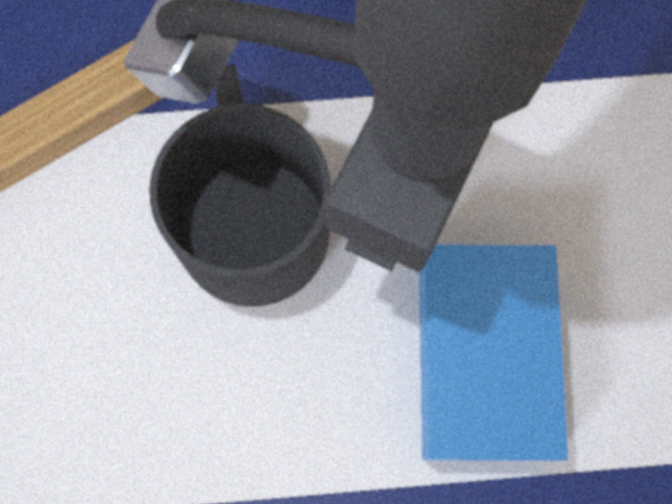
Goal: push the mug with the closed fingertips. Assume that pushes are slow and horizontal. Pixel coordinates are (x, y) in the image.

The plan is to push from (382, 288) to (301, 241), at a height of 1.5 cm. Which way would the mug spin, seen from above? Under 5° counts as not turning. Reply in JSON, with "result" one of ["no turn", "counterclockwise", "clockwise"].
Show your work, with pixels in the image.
In the image, it goes mostly left.
The center of mass is at (246, 205). Projected to the push's height, it's at (249, 214).
The push's line passes through the center of mass.
Pushing left, through the center of mass, slides it with almost no turn.
Answer: {"result": "no turn"}
